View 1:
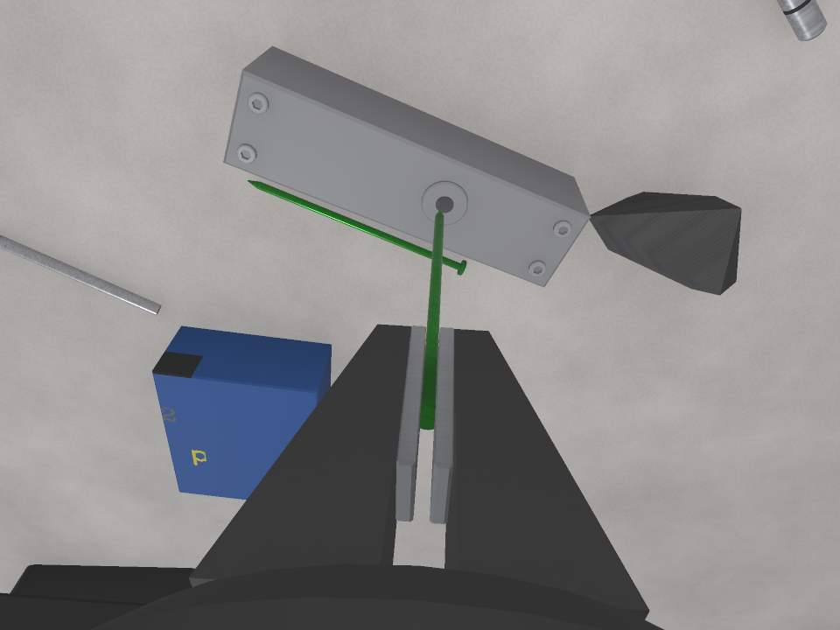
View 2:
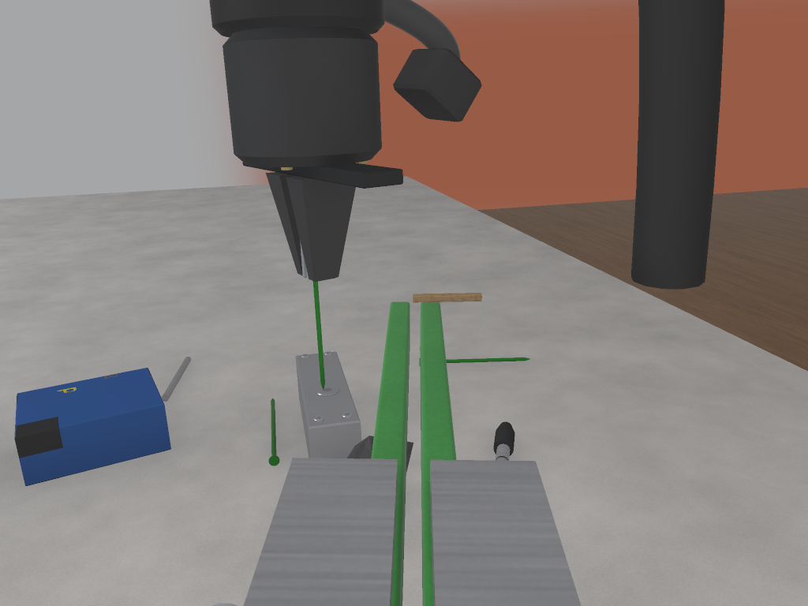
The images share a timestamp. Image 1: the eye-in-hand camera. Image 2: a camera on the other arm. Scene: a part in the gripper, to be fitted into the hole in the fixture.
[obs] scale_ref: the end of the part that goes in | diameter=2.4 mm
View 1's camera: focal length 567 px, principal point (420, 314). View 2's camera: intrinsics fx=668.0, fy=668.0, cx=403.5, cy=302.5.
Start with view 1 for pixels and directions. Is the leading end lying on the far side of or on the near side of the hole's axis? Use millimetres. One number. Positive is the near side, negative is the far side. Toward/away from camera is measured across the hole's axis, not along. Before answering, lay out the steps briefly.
View 1: leading end at (440, 210), hole at (444, 204)
View 2: leading end at (323, 389), hole at (327, 389)
Let g be the gap along the axis, d the offset away from view 1's camera, and s the offset to the right in view 1
s ≈ -1.1 mm
In view 1 it looks 1.6 mm out along the axis: 0.43 g + 0.9 d + 0.01 s = 1.6
In view 2 it looks 0.2 mm out along the axis: 0.91 g - 0.17 d - 0.37 s = 0.2
Solving: g = 0.1 mm, d = 1.7 mm
Final answer: -1.7

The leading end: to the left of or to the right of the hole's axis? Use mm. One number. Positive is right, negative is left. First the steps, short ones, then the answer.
Leading end at (440, 210), hole at (444, 204)
Gap along the axis ≈ 0.2 mm
Pushed straight in, it lands at (440, 210)
Its miss has a component of 4.3 px left
Scale that way ≈ 3.84 px/mm
Offset = 4.3 / 3.84 = 1.1 mm
Final answer: -1.1

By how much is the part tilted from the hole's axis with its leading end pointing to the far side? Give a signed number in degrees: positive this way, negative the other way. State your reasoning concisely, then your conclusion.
If it were straight, the part would be seen about 26° from end-on
It's seen about 26° from end-on
Its back end leans 26 - 26 = 0°
Final answer: 0
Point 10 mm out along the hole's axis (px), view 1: (443, 222)
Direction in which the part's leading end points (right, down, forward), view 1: [0.05, -0.59, 0.80]
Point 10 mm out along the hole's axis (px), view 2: (326, 371)
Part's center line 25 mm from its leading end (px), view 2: (320, 344)
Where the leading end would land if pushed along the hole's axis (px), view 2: (323, 389)

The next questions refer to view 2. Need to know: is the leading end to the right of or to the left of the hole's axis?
Left
